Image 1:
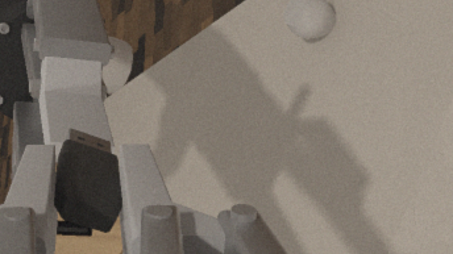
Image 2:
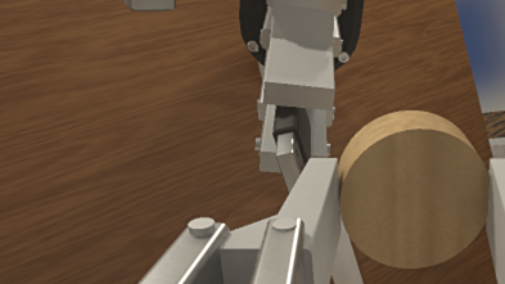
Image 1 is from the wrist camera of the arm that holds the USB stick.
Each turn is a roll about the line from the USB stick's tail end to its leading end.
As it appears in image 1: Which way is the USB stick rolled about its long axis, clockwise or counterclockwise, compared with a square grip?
clockwise

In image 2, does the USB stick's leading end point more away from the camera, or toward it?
toward

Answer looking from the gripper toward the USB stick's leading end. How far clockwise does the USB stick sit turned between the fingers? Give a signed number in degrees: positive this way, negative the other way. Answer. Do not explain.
20.5

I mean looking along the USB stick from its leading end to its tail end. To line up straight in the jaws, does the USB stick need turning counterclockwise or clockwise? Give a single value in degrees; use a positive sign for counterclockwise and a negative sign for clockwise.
-20.5

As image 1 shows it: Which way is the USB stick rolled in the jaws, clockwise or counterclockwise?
clockwise
